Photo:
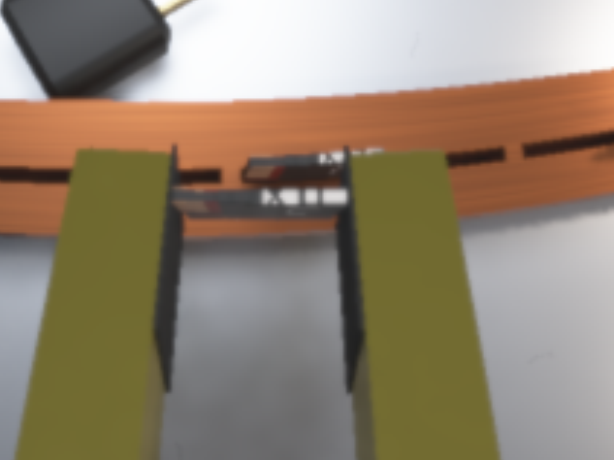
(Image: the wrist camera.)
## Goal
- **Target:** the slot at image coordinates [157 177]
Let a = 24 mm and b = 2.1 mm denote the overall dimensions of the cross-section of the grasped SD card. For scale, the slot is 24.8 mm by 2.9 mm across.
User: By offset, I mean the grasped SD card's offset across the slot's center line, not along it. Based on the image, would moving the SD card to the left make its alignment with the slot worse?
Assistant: No

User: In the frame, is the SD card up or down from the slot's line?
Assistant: It's down from the line in the frame.

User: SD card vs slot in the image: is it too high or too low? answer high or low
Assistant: low

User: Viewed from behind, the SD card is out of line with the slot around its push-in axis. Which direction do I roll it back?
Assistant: Counterclockwise

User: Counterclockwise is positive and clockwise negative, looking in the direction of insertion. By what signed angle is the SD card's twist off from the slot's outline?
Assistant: -3°

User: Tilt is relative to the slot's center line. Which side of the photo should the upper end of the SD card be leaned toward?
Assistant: The right.
